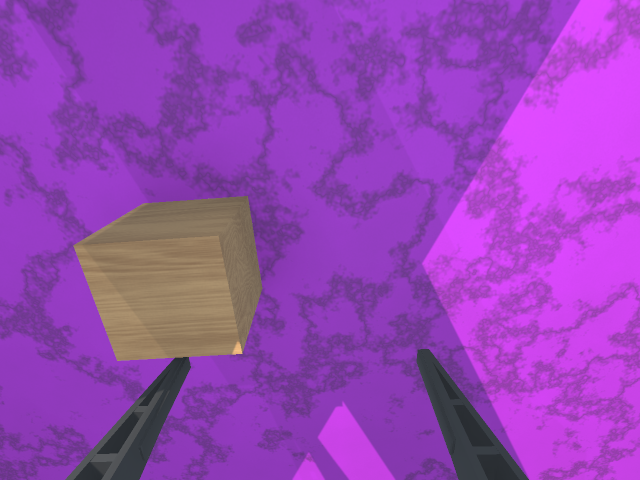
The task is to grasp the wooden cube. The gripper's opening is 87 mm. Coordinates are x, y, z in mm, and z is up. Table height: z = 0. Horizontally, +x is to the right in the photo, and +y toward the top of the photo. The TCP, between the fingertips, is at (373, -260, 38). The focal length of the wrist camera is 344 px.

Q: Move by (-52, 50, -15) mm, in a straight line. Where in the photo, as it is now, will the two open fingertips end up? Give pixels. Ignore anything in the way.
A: (43, 226) and (278, 218)

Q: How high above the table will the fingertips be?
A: 24 mm

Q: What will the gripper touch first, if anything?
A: The wooden cube

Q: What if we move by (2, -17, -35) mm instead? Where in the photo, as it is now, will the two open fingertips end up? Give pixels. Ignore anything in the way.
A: (224, 338) and (399, 334)

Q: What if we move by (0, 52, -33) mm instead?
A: (199, 207) and (410, 200)
